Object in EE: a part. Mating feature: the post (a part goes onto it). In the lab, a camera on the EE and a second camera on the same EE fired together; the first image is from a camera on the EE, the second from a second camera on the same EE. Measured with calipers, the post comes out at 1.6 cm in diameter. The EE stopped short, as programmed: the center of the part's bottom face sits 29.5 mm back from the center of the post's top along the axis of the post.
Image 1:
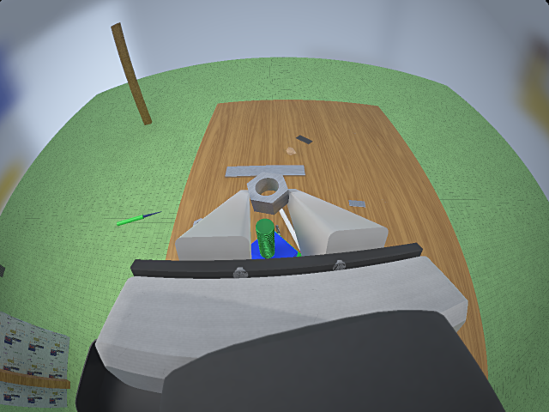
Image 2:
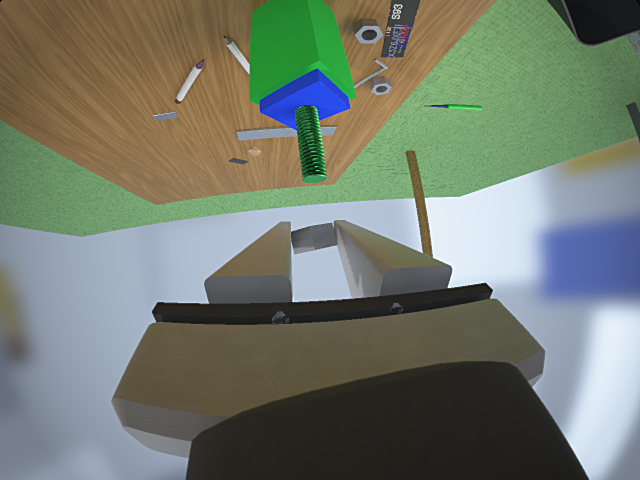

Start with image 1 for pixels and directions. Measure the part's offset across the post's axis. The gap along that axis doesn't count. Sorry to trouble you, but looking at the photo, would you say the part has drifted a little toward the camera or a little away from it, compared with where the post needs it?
away

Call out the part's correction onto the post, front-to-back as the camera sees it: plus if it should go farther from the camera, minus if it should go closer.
-4 mm

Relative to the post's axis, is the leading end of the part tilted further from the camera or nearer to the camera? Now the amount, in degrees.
0°

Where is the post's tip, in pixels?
(264, 225)

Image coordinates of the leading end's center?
(269, 199)

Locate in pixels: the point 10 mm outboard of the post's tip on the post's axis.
(264, 219)

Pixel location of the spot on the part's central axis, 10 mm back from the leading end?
(267, 189)

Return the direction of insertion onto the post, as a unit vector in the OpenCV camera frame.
[0.02, 0.59, 0.81]

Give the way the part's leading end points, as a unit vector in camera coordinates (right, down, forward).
[0.11, 0.58, 0.81]

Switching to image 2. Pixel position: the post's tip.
(314, 179)

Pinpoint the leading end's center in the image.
(311, 228)

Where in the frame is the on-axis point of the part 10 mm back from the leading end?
(315, 244)

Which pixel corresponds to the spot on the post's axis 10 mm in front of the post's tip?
(316, 195)

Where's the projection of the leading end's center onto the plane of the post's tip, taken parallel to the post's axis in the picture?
(306, 182)

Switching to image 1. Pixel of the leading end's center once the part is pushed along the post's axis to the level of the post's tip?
(270, 221)
